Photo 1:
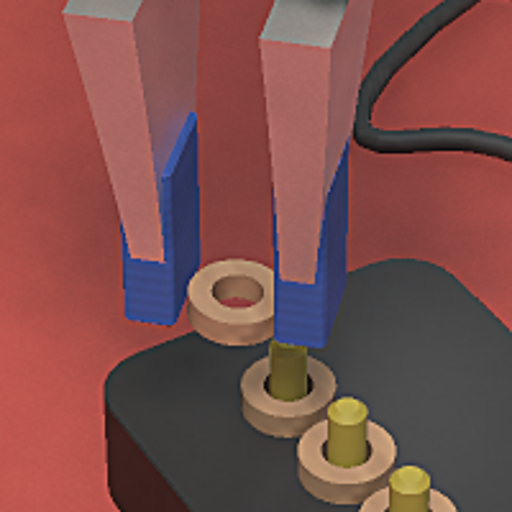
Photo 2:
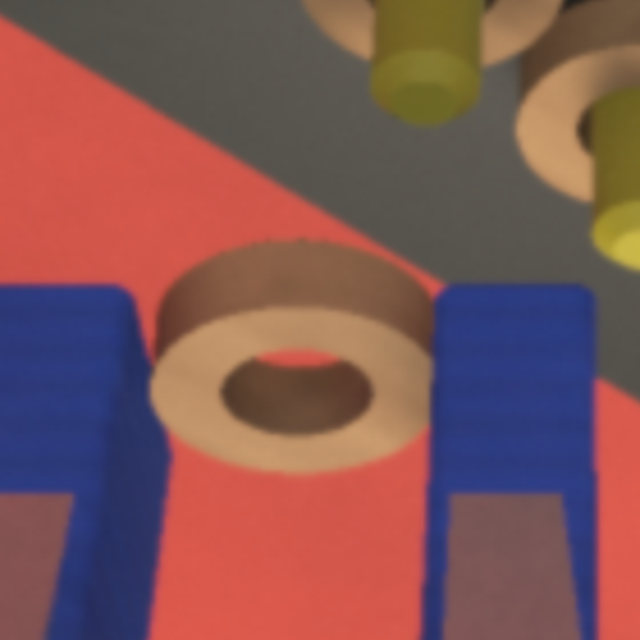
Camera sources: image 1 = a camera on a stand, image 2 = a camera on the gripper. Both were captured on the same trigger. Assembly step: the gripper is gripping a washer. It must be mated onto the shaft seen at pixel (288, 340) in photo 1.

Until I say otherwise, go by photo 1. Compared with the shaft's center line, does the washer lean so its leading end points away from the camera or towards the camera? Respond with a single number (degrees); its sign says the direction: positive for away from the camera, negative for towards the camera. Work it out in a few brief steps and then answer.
If it were straight, the washer would be seen about 50° from end-on
It's seen about 49° from end-on
Its back end leans 50 - 49 = 1° towards the camera, so its leading end points away from the camera
Answer: 1
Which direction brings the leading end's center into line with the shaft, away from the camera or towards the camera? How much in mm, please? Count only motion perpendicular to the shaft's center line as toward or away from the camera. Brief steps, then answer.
Photo 1: leading end at (236, 314), shaft at (288, 340)
Photo 2: leading end at (299, 323), shaft at (424, 103)
Let g be the gap along the axis, d the offset away from photo 1's camera, and s the offset to the right in photo 1
s ≈ -8.6 mm
In photo 1 it looks 4.4 mm out along the axis: 0.76 g + 0.65 d + 0.01 s = 4.4
In photo 2 it looks 13.0 mm out along the axis: 0.75 g - 0.63 d - 0.21 s = 13.0
Solving: g = 10.5 mm, d = -5.3 mm
Answer: 5.3 mm away
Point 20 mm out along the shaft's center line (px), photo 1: (288, 248)
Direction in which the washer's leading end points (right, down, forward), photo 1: [-0.07, 0.80, 0.60]
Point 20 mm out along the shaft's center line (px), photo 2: (409, 389)
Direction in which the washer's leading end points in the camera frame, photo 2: [-0.05, -0.77, 0.64]
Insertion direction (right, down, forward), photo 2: [0.00, -0.77, 0.64]
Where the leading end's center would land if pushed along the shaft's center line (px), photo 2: (311, 183)
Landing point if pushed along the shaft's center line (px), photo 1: (237, 362)
